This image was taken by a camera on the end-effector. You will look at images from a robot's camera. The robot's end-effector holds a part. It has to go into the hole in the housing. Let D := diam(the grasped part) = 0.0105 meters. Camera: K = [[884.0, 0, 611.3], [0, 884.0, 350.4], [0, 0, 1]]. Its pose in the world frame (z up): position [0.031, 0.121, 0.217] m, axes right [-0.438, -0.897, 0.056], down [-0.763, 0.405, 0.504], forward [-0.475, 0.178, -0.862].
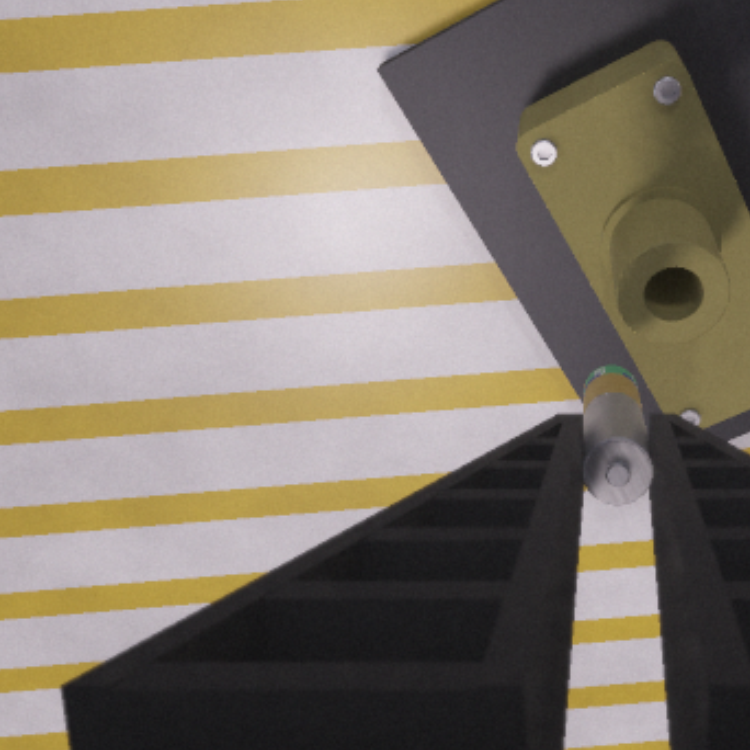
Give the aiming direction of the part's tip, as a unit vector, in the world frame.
[-0.28, 0.10, -0.95]
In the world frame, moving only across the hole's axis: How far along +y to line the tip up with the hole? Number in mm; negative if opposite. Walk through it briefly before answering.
Move right ≈ 15.7 mm, along [-0.28, -0.96, 0.00]
Move to the far side ≈ -8.6 mm, along [-0.96, 0.28, 0.00]
y: 15.7 × -0.96 + -8.6 × 0.28 = -17.5 mm
Answer: -17.5
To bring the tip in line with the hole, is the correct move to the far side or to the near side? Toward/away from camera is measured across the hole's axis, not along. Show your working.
Tip at (610, 390), hole at (673, 294)
Gap along the axis ≈ 18.6 mm
Pushed straight in, it lands at (606, 343)
Its miss has a component of 36.2 px to the far side
Scale that way ≈ 4.2 px/mm
Offset = 36.2 / 4.2 = 8.6 mm
Answer: Near side
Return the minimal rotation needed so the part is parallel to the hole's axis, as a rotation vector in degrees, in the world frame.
[-6, -16, 0]
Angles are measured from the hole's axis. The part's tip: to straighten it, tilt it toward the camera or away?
Toward, by 17°.
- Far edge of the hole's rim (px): (677, 320)
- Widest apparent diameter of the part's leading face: 52 px
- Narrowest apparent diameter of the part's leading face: 50 px
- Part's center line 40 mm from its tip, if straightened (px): (625, 531)
